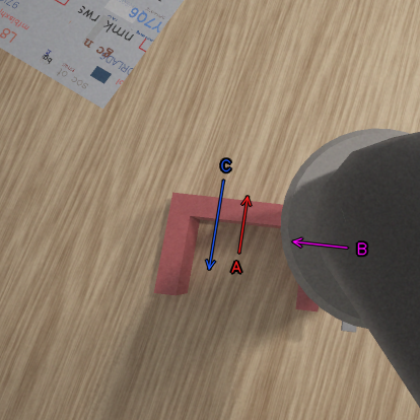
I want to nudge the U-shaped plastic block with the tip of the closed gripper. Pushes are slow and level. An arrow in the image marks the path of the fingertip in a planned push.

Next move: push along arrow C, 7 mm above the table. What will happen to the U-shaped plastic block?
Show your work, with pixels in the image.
The push goes from [223, 180] to [209, 268].
In the image, it goes mostly down.
The center of mass is at [248, 237].
The push's line passes left of the center of mass.
Pushing down, left of the center of mass, turns it counterclockwise.
Answer: It slides, and turns counterclockwise by about 40° (seen from above).
